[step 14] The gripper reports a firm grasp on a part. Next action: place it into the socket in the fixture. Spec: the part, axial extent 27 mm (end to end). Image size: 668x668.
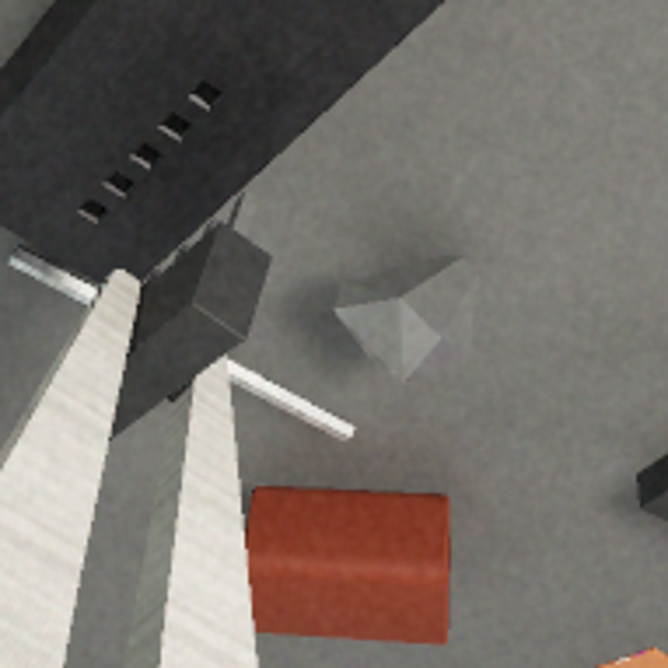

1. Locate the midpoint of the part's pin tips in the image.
(187, 251)
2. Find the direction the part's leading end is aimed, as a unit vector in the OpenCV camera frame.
[0.21, -0.67, 0.71]
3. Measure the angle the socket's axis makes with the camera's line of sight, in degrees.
42°
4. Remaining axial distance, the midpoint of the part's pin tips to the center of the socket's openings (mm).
9.0 mm
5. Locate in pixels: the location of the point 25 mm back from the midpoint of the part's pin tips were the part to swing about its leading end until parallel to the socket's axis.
(156, 375)
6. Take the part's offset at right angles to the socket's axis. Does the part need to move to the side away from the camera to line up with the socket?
No
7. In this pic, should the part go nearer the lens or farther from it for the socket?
Nearer
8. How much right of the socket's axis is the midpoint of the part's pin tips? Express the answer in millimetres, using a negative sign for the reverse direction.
9.9
